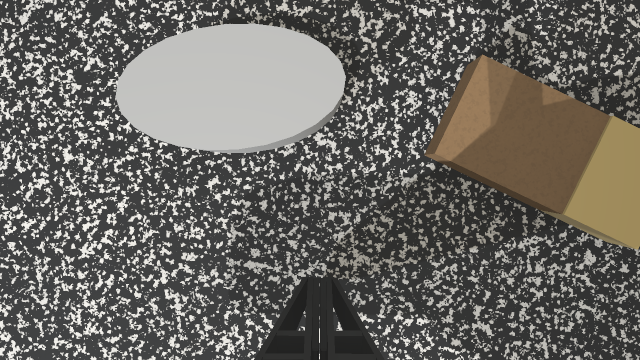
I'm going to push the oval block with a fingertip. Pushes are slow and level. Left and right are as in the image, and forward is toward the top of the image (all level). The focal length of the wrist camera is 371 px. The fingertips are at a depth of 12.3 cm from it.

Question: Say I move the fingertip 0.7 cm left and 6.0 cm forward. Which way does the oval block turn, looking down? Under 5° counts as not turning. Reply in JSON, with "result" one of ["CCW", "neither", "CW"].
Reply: {"result": "CCW"}

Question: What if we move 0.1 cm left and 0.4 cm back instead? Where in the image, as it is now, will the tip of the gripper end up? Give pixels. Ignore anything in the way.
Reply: [317, 301]
